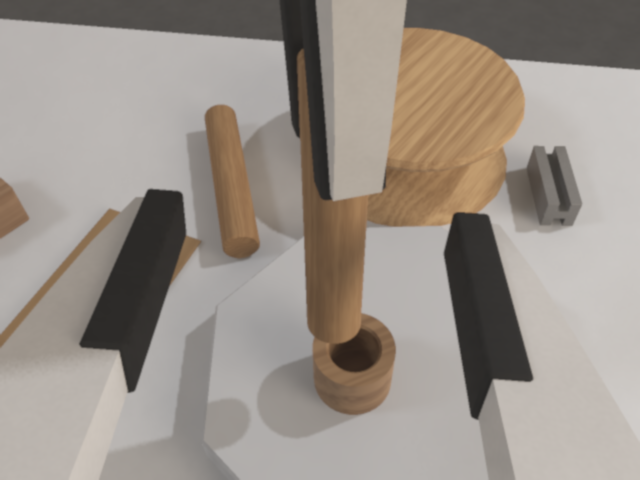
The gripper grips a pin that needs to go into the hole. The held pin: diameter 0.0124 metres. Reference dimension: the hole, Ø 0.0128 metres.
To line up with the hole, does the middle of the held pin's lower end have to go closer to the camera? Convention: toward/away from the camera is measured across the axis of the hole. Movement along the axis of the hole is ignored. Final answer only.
no

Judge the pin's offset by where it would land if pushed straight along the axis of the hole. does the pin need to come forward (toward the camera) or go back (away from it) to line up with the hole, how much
back, 1 mm

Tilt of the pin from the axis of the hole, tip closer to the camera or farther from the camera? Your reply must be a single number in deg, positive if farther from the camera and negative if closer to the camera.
-7

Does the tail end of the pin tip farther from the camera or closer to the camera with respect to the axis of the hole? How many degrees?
farther, 7°

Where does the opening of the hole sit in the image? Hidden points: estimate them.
(354, 347)

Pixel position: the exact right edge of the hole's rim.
(379, 348)

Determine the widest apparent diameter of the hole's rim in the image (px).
51 px

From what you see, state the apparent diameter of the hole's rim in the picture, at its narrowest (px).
45 px

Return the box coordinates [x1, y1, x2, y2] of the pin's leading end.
[310, 305, 357, 342]

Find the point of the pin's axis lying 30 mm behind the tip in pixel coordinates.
(334, 229)

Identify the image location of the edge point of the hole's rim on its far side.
(354, 325)

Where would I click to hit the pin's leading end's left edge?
(310, 322)

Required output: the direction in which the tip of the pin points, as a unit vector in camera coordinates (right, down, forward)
[0.02, 0.72, 0.69]

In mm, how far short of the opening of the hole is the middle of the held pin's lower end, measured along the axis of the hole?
14 mm

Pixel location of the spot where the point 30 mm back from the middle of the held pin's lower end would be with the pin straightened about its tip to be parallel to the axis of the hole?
(333, 242)
